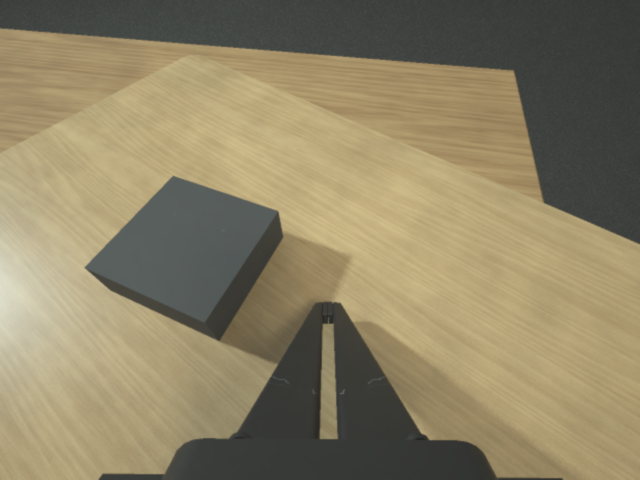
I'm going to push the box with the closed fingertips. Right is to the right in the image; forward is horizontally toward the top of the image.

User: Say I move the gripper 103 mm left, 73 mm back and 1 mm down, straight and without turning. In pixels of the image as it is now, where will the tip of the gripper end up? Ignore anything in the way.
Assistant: (72, 478)

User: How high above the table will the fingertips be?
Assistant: 8 mm

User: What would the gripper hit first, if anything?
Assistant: Nothing
